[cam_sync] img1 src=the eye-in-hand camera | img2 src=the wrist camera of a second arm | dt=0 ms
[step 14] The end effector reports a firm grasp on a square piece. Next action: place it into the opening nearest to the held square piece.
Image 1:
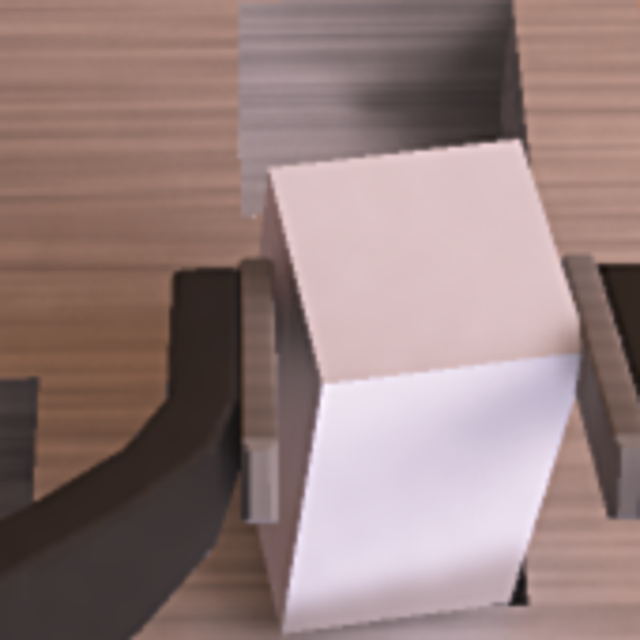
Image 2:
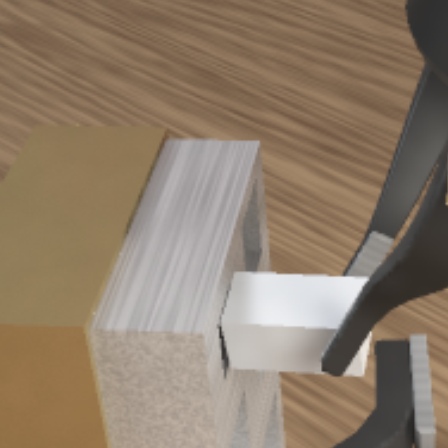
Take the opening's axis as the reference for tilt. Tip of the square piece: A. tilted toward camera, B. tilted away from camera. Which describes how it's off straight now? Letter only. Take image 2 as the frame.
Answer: B

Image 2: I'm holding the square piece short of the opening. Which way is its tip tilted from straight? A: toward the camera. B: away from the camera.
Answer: B

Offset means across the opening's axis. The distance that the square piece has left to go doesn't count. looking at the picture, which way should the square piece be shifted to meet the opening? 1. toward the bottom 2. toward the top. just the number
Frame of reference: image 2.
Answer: 1

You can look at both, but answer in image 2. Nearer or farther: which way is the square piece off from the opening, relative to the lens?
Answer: Farther

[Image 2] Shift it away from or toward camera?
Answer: Toward
